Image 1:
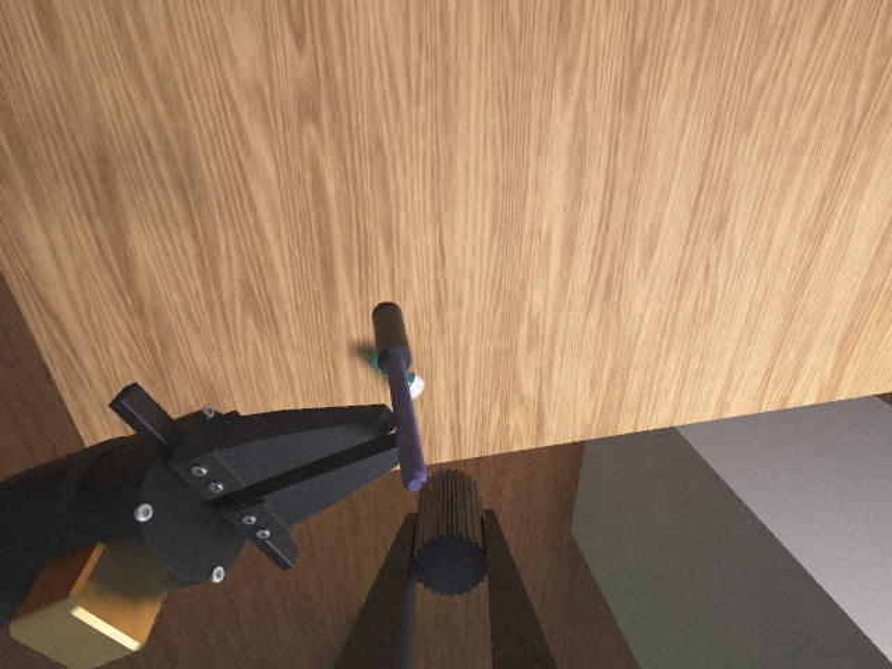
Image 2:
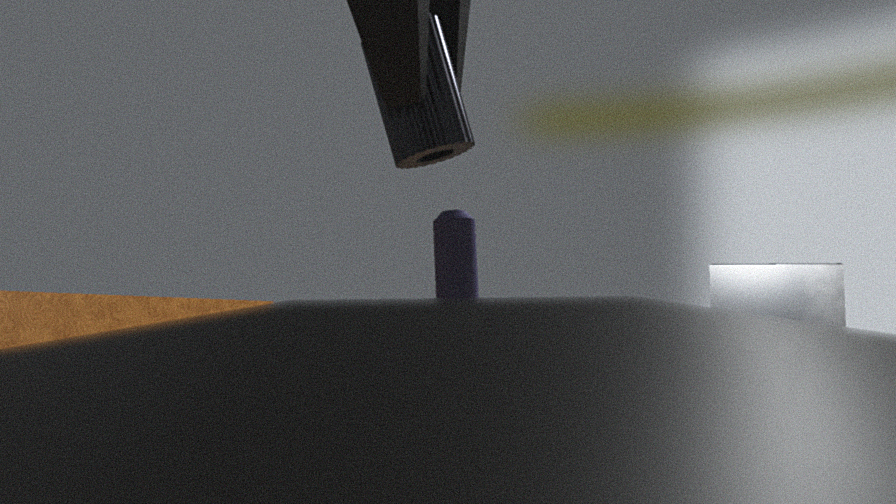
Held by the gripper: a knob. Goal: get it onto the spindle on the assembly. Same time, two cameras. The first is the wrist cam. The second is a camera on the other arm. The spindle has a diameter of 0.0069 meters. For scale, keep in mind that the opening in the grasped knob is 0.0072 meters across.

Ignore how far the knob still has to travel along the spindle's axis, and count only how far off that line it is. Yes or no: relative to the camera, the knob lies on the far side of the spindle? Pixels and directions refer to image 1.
No
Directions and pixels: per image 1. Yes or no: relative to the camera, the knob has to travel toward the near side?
No
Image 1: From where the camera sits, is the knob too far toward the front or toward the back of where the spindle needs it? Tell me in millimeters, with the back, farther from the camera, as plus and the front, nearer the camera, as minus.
-5.3 mm
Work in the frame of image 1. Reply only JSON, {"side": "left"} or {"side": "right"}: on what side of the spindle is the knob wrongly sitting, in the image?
{"side": "right"}
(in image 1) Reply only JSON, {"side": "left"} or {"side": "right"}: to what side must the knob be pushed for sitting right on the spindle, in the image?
{"side": "left"}
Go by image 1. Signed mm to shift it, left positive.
7.8 mm
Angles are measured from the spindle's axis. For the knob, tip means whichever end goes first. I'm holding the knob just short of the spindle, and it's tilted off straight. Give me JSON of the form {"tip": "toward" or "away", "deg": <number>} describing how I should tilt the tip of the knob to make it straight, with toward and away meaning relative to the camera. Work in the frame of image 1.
{"tip": "toward", "deg": 12}
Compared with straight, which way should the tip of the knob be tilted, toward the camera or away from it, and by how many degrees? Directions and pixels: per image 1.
Toward the camera, 12°
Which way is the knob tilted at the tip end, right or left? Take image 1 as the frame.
Right
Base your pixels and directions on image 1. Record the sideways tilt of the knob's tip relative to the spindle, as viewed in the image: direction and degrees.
Right, 8°
